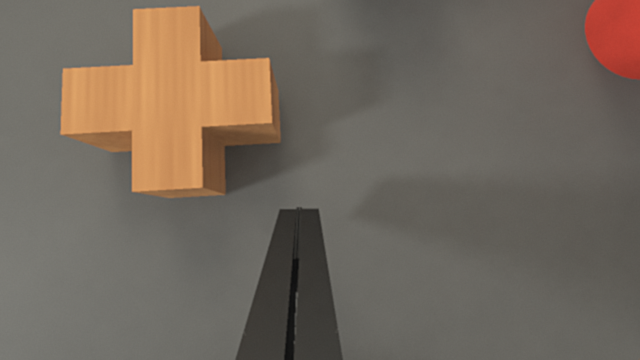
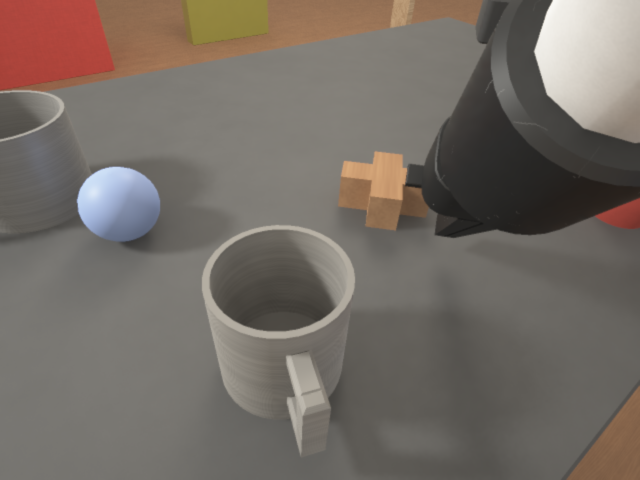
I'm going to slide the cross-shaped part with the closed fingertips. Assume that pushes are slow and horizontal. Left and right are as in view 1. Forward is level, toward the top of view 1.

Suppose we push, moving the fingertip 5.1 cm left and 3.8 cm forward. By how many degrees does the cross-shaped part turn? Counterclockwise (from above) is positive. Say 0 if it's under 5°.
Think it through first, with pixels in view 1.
The push goes from (300, 223) to (175, 129).
In view 1, it goes mostly left.
The center of mass is at (183, 109). Projected to the push's height, it's at (177, 104).
The push's line passes below the center of mass.
Pushing left, below the center of mass, turns it clockwise.
Answer: -19

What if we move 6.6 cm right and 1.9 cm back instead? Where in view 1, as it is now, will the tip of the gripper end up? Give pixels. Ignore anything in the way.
(469, 272)

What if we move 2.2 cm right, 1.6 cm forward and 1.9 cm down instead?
(350, 187)

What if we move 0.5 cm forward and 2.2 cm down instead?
(302, 213)
